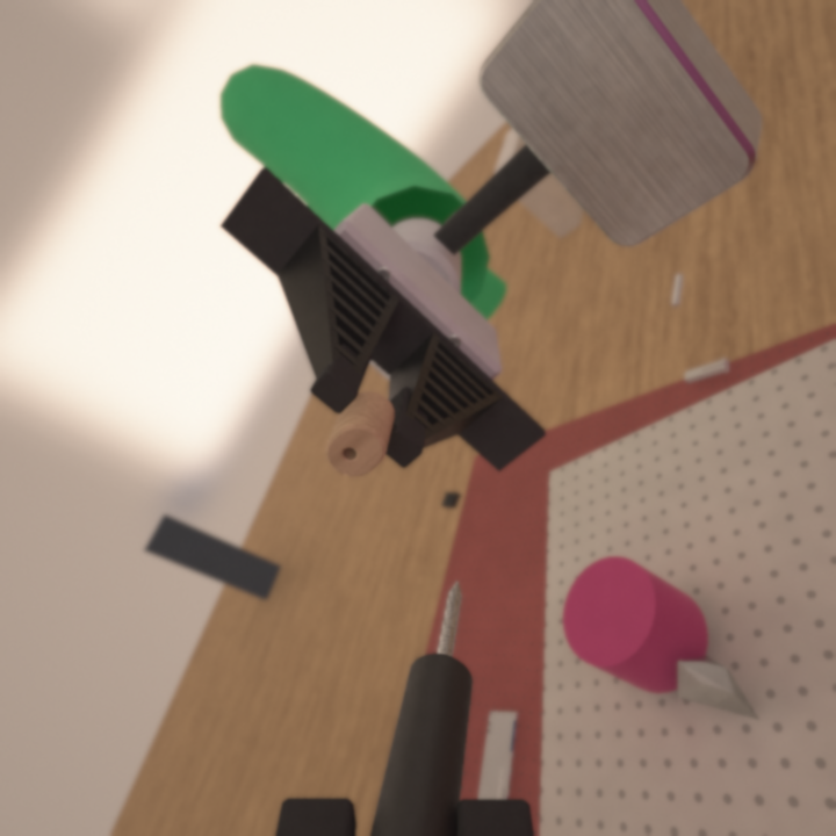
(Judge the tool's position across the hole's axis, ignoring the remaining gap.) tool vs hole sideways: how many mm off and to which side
28.6 mm, right
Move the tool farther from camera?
No
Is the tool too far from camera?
Yes
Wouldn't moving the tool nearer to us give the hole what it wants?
Yes
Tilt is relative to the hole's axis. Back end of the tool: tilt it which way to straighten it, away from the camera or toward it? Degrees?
Away from the camera, 4°
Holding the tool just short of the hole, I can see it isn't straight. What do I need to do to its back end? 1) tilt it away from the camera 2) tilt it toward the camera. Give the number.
1
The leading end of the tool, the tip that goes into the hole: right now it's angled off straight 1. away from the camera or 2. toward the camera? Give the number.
1
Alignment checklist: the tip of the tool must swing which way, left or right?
left
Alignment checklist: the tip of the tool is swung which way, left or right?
right
